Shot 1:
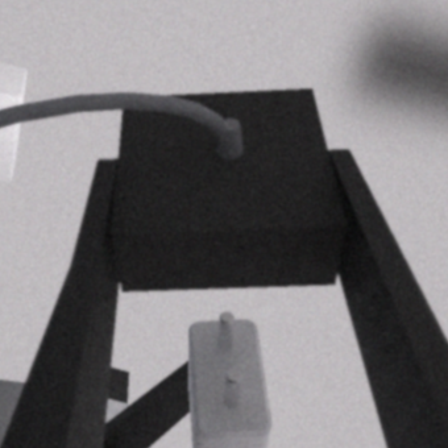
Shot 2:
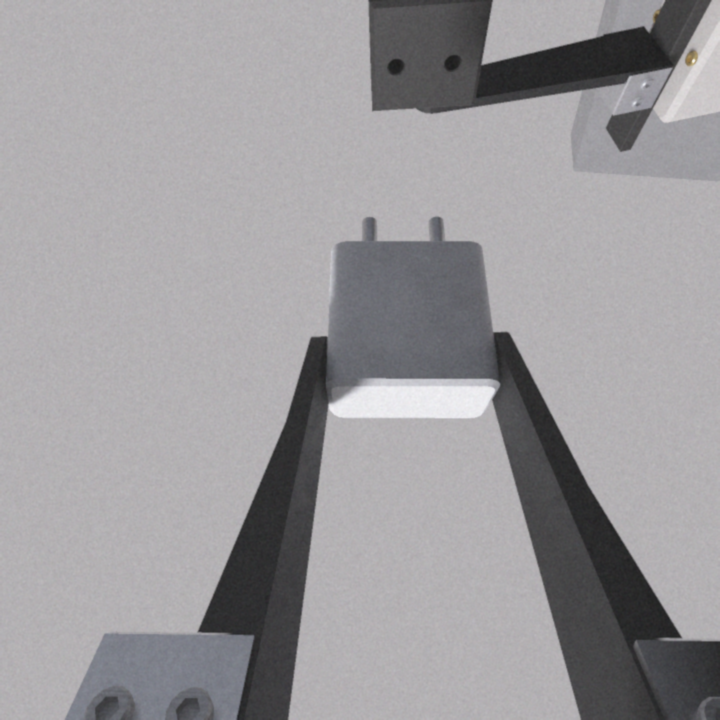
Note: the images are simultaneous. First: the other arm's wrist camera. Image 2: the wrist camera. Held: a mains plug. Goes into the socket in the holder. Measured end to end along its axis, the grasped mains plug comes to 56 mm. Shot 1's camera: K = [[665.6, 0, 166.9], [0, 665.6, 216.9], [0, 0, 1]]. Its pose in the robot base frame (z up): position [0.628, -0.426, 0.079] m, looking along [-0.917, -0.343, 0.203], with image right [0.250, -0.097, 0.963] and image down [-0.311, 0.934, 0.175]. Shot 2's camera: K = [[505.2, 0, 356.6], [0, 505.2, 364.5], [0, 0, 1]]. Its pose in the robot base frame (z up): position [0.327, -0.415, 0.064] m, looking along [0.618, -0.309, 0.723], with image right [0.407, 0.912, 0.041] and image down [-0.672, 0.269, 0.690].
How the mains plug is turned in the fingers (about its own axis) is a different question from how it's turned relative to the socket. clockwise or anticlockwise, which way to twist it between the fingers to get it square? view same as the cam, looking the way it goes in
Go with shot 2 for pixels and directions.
anticlockwise
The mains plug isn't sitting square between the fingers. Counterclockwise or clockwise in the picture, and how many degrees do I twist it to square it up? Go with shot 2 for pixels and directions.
Counterclockwise, 3°
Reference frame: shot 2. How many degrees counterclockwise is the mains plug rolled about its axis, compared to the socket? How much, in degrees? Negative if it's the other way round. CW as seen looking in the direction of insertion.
-2
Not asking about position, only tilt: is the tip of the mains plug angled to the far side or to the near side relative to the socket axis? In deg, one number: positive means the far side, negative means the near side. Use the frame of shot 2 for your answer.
2
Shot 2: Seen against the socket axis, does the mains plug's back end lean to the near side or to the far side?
Near side
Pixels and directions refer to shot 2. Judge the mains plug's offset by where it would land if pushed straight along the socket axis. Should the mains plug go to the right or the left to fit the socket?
It should go to the right.
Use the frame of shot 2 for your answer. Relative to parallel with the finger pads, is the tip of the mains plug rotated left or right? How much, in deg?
0°
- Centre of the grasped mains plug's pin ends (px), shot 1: [230, 345]
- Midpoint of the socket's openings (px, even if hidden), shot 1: [229, 215]
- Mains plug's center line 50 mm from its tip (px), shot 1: [223, 423]
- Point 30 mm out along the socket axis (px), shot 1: [228, 304]
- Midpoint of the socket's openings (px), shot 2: [424, 65]
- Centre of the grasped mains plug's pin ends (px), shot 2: [402, 220]
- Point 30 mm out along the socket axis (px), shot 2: [431, 128]
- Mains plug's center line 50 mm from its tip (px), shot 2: [409, 378]
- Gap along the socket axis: 64.3 mm
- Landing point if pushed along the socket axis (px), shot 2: [391, 71]
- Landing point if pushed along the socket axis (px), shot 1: [233, 177]
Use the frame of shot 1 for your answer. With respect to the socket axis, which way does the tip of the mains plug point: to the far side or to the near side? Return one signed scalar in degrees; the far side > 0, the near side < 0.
-1
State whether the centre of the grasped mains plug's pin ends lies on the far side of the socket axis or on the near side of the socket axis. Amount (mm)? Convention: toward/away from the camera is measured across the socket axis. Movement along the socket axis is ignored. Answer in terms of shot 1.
Far side, 11.1 mm
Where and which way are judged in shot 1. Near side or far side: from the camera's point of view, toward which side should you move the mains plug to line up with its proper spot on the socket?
Near side
